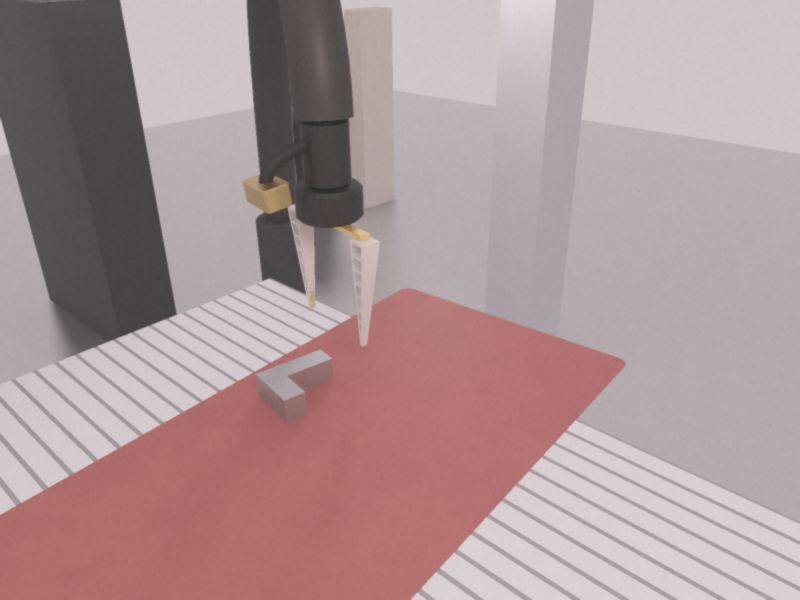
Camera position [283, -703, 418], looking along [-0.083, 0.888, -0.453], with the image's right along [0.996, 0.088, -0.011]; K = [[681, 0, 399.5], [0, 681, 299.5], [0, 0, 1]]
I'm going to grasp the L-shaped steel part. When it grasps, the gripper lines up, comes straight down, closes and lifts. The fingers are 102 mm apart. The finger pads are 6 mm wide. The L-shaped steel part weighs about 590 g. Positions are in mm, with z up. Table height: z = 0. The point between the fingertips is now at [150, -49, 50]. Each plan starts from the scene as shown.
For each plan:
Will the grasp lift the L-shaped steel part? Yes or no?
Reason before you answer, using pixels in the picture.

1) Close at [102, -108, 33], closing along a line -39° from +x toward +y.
Open fingertips: [254, 348] and [313, 383]
Their height above the table: 33 mm
Way in: clear.
Between the pads: nothing. They close 6 mm short of it.
Answer: No

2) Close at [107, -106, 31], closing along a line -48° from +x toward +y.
Open fingertips: [266, 346] and [312, 387]
Their height above the table: 31 mm
Way in: clear.
Between the pads: nothing. They close 4 mm short of it.
Answer: No

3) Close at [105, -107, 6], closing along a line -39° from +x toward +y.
Open fingertips: [259, 368] and [318, 404]
Their height above the table: 6 mm
Way in: clear.
The fingers overlap it by 21 mm from their tips.
Width at the pads: 24 mm
Once gripped, the pads press on it about 10° from head-on.
Weight: about 590 g
Center of mass: [292, 383], 10 mm horizontally from the middle of where it's gripped
The pads can hold that.
Answer: Yes

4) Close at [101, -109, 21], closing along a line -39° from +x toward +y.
Open fingertips: [254, 358] and [312, 394]
Their height above the table: 21 mm
Way in: clear.
The fingers overlap it by 7 mm from their tips.
Width at the pads: 24 mm
Once gripped, the pads press on it about 10° from head-on.
Weight: about 590 g
Center of mass: [292, 383], 11 mm horizontally from the middle of where it's gripped
The pads can hold that.
Answer: Yes

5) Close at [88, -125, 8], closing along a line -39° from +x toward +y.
Open fingertips: [240, 374] and [298, 412]
Their height above the table: 8 mm
Way in: clear.
The fingers overlap it by 19 mm from their tips.
They meet a corner or a slope.
That's too steep for friction to hold.
Answer: No
